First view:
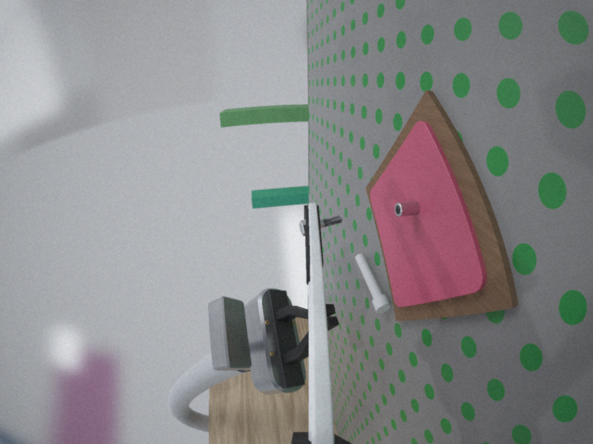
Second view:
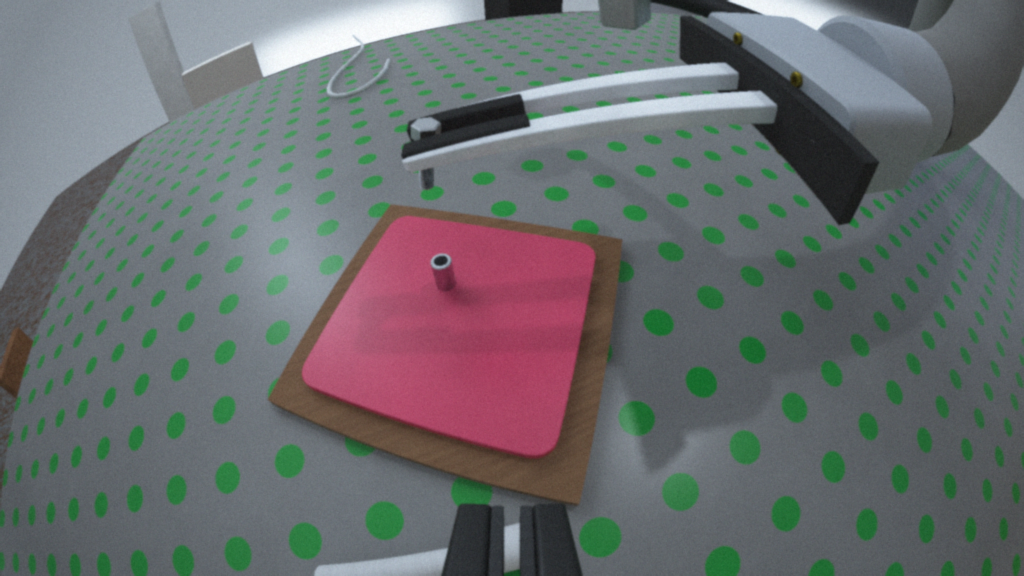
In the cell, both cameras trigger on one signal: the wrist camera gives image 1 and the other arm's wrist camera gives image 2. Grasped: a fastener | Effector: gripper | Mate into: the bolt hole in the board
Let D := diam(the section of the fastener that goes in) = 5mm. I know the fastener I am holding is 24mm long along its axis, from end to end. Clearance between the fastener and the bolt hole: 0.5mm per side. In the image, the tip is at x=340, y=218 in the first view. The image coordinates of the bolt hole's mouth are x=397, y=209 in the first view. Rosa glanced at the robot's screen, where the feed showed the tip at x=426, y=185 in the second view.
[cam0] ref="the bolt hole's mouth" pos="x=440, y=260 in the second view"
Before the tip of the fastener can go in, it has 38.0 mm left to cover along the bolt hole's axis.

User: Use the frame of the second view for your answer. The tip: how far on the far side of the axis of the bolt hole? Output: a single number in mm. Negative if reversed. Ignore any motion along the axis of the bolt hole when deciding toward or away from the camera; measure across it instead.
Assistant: -2.0

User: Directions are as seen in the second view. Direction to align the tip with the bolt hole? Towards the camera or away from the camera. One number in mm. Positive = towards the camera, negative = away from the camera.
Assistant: -2.0

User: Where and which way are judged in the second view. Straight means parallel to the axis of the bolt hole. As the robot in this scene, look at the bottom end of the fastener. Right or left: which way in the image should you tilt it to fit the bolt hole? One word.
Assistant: right

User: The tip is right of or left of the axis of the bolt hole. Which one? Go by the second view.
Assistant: right

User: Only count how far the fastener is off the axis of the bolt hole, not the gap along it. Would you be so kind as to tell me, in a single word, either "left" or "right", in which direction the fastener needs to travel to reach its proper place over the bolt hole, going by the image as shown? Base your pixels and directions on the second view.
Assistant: left

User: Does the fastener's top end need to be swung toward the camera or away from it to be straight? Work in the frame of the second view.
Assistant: The top end needs to be swung away from the camera.

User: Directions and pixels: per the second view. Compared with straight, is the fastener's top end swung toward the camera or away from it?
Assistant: The top end is swung toward the camera.
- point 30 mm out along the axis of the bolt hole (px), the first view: x=353, y=213
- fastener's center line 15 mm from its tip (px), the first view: x=316, y=225
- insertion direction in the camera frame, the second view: [0.03, 0.63, 0.77]
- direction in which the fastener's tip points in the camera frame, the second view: [-0.12, 0.62, 0.78]
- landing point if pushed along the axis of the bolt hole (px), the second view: x=444, y=263
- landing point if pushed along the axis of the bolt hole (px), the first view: x=397, y=213

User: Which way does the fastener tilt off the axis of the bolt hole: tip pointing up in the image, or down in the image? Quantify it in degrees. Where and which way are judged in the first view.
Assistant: 8 degrees up

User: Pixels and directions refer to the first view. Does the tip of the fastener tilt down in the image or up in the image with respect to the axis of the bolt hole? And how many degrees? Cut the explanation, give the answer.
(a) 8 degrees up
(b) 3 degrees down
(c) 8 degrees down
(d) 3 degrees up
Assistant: a

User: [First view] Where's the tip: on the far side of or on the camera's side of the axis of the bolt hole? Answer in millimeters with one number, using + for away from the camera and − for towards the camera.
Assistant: 0.4
